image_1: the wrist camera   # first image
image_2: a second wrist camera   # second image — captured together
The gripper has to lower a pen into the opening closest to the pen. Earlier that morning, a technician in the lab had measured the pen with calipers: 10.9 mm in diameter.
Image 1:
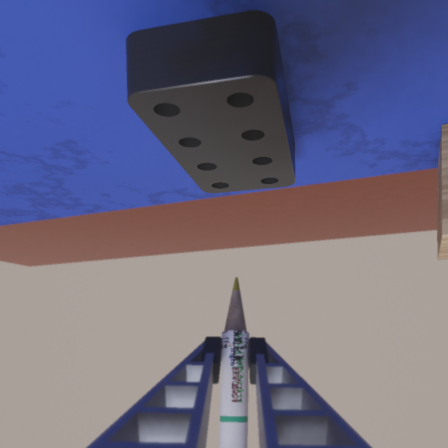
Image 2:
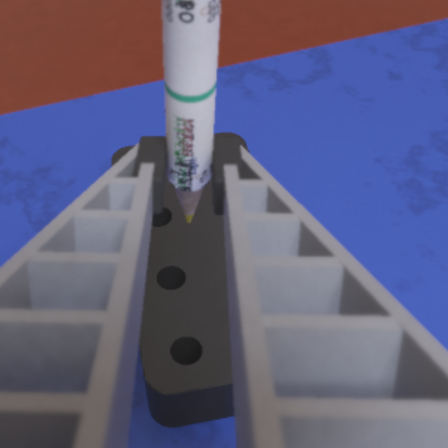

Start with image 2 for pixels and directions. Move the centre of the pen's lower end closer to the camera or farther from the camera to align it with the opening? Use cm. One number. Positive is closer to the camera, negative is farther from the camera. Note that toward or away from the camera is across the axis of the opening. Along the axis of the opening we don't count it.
-0.48
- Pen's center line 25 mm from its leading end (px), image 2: (189, 168)
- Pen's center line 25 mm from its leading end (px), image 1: (235, 338)
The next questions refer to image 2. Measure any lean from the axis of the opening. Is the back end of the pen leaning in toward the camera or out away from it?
toward
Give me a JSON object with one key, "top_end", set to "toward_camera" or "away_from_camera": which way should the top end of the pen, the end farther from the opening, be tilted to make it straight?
{"top_end": "away_from_camera"}
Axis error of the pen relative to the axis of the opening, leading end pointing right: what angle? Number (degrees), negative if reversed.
-2
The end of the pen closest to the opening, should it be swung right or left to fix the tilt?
It should be swung right.
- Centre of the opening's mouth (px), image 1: (240, 100)
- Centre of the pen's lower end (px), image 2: (188, 221)
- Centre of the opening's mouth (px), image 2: (186, 350)
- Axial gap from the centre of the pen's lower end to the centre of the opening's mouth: 7.34 cm
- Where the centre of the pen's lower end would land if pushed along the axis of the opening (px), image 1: (232, 94)
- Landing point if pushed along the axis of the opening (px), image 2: (194, 362)
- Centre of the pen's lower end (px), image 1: (236, 277)
